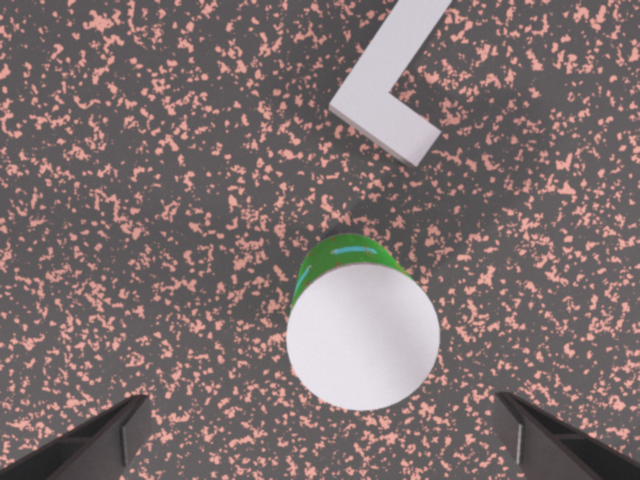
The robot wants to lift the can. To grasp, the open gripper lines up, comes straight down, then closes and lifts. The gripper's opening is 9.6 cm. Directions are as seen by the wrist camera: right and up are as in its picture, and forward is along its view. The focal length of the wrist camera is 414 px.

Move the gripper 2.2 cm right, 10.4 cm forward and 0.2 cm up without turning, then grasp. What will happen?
It's held firmly, and lifts cleanly.
